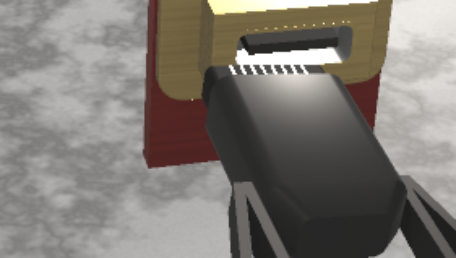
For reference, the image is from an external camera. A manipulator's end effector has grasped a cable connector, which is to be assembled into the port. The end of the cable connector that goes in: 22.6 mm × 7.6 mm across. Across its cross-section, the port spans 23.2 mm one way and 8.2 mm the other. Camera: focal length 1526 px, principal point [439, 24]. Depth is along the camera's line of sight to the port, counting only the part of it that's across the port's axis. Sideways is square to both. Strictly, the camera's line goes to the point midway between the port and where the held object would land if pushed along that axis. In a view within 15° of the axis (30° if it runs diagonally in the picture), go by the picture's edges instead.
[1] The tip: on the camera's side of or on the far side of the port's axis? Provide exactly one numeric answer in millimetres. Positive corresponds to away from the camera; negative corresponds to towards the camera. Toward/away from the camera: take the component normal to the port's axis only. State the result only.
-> -5.3
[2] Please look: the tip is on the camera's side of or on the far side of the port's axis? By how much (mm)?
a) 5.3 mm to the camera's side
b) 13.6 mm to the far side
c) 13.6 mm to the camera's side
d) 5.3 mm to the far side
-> a
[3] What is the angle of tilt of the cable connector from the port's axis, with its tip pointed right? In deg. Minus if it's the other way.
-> 0
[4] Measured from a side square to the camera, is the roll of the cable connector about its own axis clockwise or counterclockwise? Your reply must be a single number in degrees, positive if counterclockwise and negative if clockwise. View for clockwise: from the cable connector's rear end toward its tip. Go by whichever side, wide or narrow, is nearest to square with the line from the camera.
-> -32
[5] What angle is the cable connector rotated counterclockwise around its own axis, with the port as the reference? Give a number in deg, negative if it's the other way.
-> -5
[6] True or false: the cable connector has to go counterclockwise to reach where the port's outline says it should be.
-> True.
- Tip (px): [262, 82]
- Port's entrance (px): [295, 48]
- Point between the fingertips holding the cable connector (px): [320, 193]
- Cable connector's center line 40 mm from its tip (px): [329, 209]
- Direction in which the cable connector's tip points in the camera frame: [-0.37, -0.49, 0.79]
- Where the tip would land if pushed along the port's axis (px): [245, 49]
